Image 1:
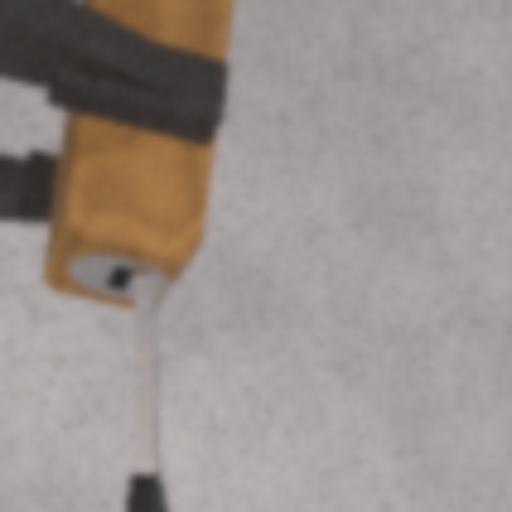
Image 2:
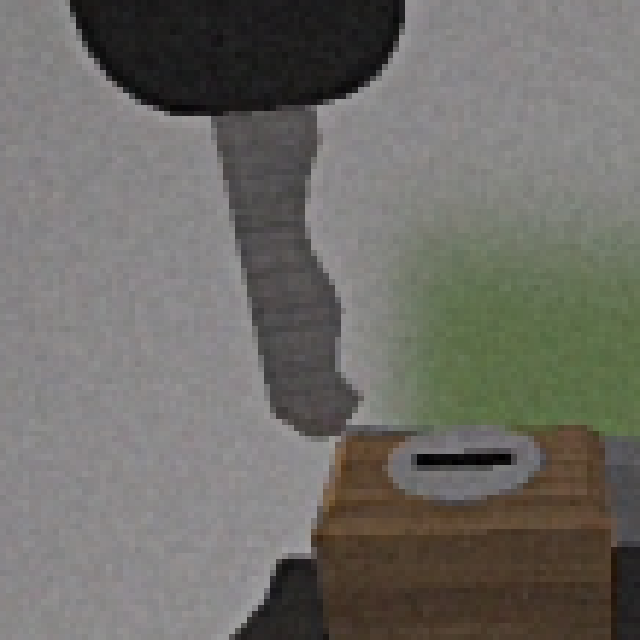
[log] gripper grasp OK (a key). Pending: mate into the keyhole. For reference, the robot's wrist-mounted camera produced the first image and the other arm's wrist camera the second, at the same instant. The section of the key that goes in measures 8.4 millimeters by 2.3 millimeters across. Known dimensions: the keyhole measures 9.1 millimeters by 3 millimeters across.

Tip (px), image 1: [145, 265]
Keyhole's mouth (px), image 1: [120, 278]
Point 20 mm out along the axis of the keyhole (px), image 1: [101, 418]
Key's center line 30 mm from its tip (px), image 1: [149, 497]
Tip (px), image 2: [323, 434]
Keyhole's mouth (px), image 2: [463, 460]
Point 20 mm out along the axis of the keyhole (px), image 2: [444, 248]
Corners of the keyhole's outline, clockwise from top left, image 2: [415, 454], [513, 451], [513, 466], [412, 470]
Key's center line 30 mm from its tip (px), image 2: [257, 82]
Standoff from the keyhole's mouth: 2.5 mm
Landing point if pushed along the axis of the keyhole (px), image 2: [327, 458]
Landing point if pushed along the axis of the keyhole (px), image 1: [148, 246]
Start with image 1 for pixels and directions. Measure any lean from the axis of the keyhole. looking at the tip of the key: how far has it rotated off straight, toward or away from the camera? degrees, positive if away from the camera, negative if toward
+2°
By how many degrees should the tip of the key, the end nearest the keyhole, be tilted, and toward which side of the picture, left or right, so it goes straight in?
8° to the right
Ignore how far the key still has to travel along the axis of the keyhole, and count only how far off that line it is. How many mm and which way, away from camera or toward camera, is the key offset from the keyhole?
12.4 mm toward the camera.
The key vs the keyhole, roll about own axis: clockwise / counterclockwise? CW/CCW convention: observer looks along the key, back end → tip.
Counterclockwise
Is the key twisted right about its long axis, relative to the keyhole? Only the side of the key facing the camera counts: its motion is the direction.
No
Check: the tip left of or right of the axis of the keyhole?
Right
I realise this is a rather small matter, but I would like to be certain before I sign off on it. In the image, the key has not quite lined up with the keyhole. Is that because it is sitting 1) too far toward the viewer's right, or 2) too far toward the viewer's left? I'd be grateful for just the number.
1
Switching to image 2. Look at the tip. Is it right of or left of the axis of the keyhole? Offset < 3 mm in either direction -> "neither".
Left
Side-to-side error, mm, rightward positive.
-12.4 mm
